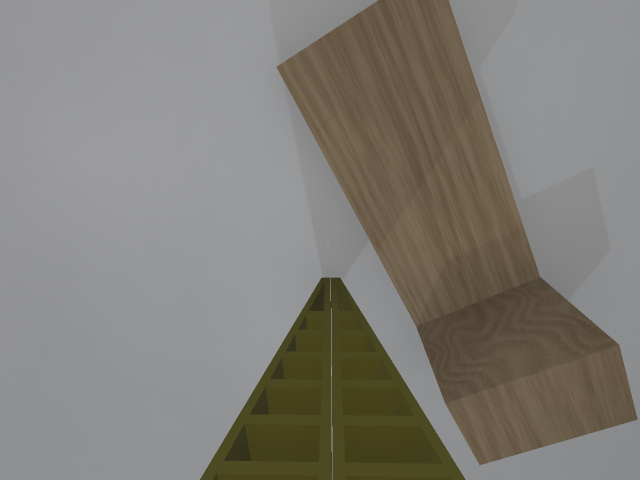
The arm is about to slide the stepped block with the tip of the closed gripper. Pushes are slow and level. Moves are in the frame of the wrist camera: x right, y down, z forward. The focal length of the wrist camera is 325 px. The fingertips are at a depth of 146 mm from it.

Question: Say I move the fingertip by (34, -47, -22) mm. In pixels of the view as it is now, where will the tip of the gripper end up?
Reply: (423, 174)

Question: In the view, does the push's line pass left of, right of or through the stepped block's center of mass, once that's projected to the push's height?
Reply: Left of it

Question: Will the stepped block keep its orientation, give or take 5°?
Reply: No
